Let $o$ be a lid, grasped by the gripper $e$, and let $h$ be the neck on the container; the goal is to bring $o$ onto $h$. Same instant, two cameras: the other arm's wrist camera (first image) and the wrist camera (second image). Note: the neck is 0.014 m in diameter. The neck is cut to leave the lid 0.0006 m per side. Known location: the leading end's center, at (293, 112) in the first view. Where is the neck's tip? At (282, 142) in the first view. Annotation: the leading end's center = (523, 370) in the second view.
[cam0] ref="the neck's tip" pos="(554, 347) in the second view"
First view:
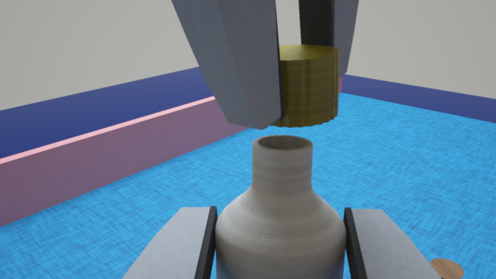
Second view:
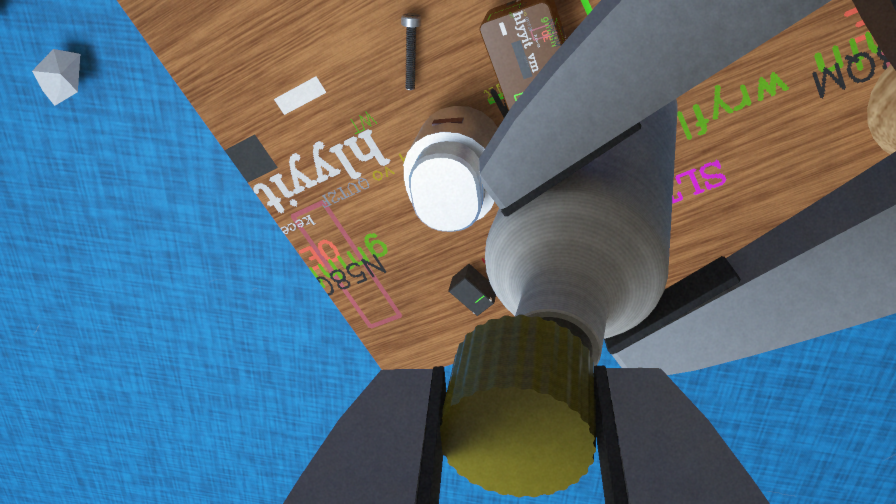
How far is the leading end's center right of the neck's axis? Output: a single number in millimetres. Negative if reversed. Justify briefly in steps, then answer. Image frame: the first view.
Leading end at (293, 112), neck at (282, 142)
Gap along the axis ≈ 6.5 mm
Pushed straight on, it lands at (292, 139)
Its miss has a component of 10.1 px right
Scale that way ≈ 4.31 px/mm
Offset = 10.1 / 4.31 = 2.3 mm
Answer: 2.3
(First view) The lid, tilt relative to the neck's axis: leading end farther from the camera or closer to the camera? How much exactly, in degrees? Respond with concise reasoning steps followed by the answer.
If it were straight, the lid would be seen about 78° from end-on
It's seen about 72° from end-on
Its tail end leans 78 - 72 = 6° closer to the camera, so its leading end points farther from the camera
Answer: 6 deg farther
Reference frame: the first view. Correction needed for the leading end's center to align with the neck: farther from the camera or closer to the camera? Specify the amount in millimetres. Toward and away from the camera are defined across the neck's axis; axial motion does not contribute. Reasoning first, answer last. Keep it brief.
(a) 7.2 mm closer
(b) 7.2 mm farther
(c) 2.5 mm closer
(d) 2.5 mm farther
The first view: leading end at (293, 112), neck at (282, 142)
The second view: leading end at (523, 370), neck at (554, 347)
Let g be the gap along the axis, d the offset away from the first view's camera, and s the offset to the right in the first view
s ≈ 2.3 mm
In the first view it looks 6.9 mm out along the axis: 0.96 g + 0.28 d = 6.9
In the second view it looks -3.4 mm across the axis (right is positive): -0.75 d - 0.66 s = -3.4
Solving: g = 6.5 mm, d = 2.5 mm
Answer: c
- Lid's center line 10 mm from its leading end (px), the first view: (293, 69)
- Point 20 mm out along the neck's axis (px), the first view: (285, 53)
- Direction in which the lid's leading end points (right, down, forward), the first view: [0.05, 0.93, 0.36]
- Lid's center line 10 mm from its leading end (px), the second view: (518, 421)
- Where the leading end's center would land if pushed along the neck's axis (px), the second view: (531, 340)
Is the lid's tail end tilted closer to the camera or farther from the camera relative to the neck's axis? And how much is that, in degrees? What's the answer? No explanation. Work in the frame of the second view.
2 deg closer
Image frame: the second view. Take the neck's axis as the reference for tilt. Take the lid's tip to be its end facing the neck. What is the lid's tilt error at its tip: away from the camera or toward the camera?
The tip is off by 2° away from the camera.
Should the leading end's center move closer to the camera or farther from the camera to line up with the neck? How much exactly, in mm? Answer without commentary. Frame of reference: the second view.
0.0 mm
